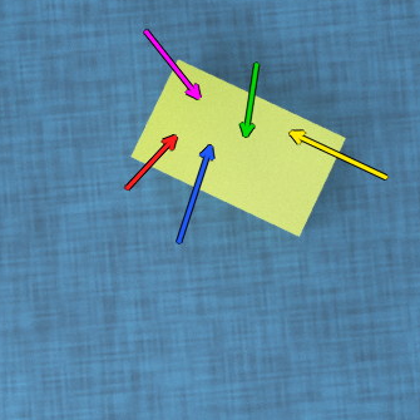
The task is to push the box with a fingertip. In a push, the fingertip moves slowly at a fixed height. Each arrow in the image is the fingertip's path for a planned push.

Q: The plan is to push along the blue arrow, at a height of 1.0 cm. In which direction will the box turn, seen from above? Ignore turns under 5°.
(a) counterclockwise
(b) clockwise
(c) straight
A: b

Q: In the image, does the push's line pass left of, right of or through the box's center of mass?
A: Left of it

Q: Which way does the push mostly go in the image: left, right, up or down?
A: up

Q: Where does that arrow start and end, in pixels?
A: From [179, 241] to [210, 147]
